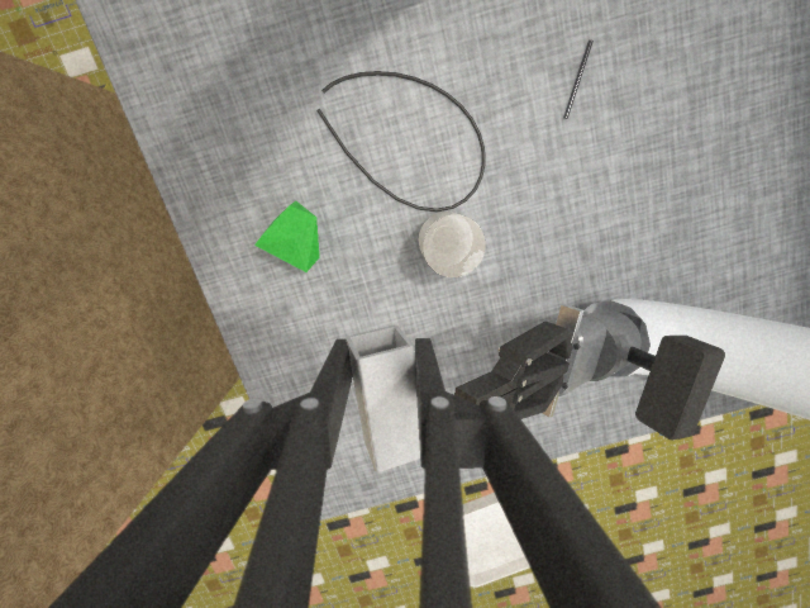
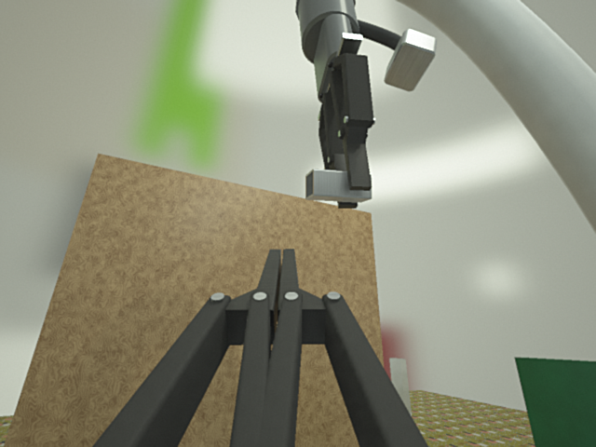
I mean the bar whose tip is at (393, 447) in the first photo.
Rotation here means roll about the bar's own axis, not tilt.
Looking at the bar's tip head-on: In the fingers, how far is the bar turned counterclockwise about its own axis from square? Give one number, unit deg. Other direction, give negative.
-18
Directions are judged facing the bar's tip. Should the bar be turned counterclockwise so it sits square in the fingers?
yes
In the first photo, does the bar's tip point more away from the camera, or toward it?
away
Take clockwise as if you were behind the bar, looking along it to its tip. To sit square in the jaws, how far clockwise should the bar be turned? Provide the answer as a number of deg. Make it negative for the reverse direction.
18
